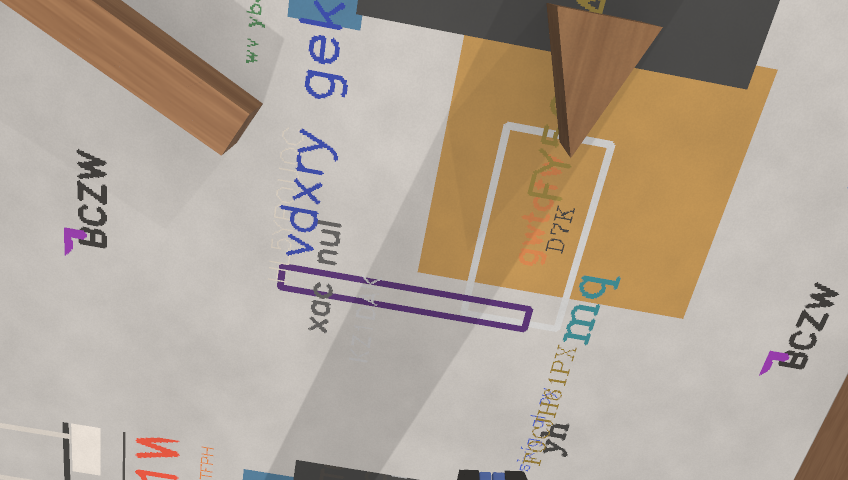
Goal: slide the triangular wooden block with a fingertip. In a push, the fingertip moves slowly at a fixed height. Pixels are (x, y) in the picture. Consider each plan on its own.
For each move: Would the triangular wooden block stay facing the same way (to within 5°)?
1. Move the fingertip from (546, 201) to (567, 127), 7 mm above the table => Yes
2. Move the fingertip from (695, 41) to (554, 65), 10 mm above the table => No
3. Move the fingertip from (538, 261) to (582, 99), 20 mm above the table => Yes
